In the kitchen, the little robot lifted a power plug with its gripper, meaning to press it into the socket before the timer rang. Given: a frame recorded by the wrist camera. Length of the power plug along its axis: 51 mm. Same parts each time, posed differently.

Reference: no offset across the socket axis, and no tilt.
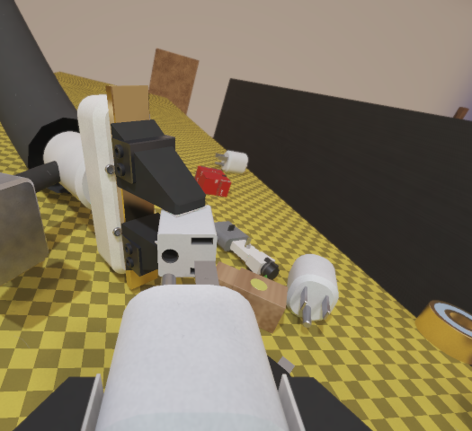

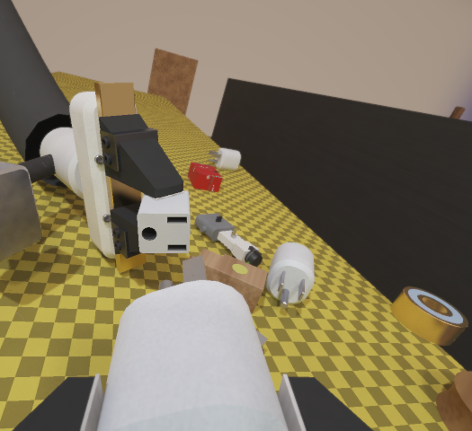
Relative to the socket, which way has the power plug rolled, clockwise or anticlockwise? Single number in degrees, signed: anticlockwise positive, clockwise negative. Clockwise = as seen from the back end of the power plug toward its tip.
20
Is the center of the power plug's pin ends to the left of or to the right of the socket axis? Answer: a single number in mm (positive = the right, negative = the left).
7.8
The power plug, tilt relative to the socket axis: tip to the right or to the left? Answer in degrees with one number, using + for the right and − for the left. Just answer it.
-1
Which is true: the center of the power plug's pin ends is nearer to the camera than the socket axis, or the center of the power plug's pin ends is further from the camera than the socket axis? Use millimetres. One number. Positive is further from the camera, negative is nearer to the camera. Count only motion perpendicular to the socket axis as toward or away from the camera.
0.6
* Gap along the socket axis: 26.9 mm

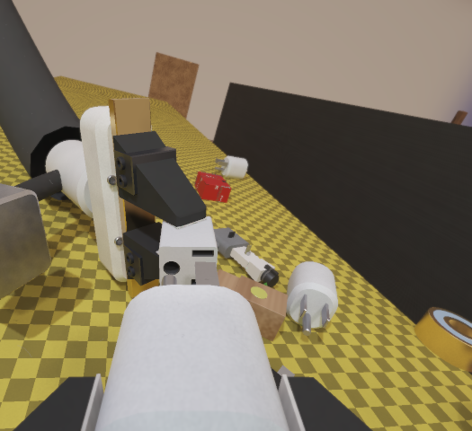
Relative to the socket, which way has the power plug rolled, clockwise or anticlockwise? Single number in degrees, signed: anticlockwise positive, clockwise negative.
0
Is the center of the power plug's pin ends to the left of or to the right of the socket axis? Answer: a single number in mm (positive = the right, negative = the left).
-0.1
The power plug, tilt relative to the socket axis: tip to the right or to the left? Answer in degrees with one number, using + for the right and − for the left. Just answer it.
0
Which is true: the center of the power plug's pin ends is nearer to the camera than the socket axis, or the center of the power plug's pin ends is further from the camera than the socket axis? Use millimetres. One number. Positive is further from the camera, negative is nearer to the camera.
-4.2
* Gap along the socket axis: 11.8 mm

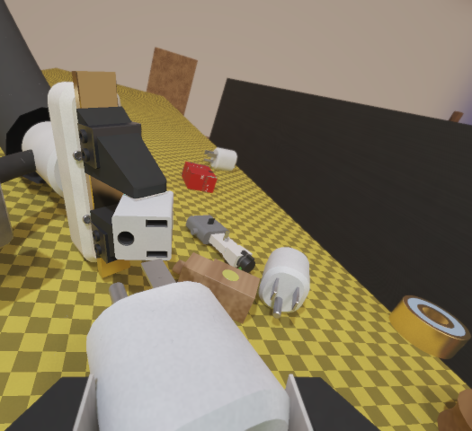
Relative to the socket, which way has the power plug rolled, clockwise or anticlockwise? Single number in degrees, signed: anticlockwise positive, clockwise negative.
1
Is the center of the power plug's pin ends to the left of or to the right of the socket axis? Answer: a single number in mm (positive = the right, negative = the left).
0.9
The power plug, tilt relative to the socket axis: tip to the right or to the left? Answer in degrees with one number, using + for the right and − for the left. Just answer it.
-23
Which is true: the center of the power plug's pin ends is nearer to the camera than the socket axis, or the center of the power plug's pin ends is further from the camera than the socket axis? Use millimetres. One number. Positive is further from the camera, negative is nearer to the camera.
4.1
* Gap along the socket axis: 18.8 mm

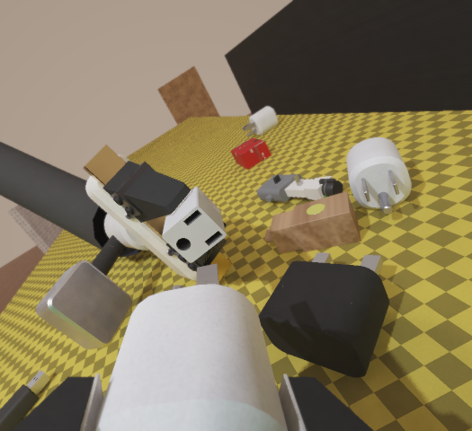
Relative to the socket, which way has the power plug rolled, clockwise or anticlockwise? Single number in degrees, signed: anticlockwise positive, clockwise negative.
-28
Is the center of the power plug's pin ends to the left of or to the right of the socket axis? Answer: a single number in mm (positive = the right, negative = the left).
0.5
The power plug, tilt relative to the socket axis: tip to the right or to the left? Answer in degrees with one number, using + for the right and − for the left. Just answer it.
2
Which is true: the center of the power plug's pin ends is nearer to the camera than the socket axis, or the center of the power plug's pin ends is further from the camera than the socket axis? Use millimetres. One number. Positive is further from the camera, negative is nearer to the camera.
2.2
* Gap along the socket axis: 30.0 mm

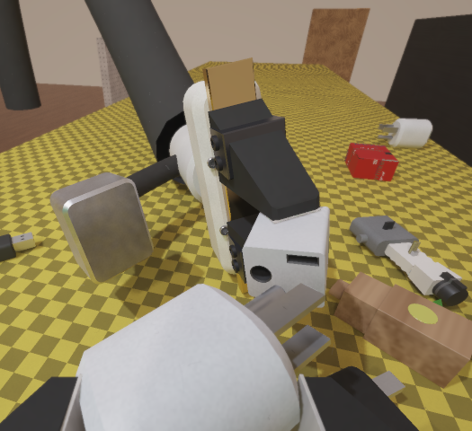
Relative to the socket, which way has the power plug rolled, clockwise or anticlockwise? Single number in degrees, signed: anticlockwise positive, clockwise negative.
7
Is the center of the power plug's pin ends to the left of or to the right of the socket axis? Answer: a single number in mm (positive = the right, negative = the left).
5.1
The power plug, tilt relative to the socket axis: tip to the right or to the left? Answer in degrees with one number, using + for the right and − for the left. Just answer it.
33
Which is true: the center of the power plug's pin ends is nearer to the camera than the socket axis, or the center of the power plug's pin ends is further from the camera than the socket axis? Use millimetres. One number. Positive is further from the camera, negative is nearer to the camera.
0.4
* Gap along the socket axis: 6.8 mm
